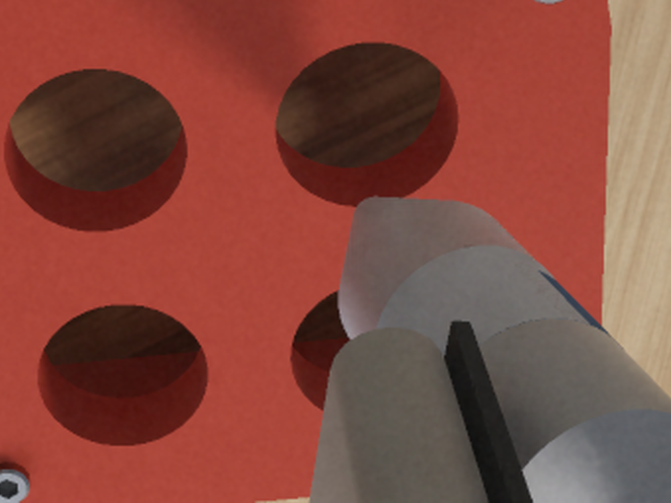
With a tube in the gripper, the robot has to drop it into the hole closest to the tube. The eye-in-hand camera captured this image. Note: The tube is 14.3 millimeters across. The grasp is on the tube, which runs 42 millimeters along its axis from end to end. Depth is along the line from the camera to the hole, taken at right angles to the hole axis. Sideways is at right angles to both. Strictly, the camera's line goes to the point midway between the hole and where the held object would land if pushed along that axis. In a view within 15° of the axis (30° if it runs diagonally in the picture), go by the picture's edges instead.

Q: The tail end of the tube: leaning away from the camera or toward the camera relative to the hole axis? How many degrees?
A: toward, 2°

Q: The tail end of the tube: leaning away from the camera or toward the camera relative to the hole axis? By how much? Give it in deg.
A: toward, 2°

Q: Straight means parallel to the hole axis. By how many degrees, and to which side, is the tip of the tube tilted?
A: 10° to the left

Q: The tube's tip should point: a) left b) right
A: b

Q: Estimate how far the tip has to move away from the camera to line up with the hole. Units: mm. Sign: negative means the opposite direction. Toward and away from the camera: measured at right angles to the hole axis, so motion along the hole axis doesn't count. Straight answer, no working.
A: -4.3

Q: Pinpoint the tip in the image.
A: (373, 216)

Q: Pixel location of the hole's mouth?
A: (366, 126)

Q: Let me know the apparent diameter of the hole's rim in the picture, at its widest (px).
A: 185 px

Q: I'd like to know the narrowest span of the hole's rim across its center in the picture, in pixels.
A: 162 px

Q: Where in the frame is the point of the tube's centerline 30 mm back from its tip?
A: (526, 410)

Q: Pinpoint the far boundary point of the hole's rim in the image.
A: (393, 201)

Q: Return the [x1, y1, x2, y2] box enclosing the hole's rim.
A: [275, 42, 457, 206]

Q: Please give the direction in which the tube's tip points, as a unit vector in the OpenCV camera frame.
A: [-0.18, -0.29, 0.94]

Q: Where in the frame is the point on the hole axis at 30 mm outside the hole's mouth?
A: (439, 323)

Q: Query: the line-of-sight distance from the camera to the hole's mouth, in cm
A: 12.7 cm

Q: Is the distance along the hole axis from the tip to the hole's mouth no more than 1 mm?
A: no

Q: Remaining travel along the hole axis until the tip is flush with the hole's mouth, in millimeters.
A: 7.4 mm

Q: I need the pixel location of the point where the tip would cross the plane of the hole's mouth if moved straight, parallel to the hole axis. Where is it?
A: (359, 174)

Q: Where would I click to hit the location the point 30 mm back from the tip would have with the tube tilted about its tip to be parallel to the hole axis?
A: (451, 450)

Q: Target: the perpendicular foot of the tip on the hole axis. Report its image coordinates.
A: (381, 166)

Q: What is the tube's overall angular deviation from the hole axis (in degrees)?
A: 10°
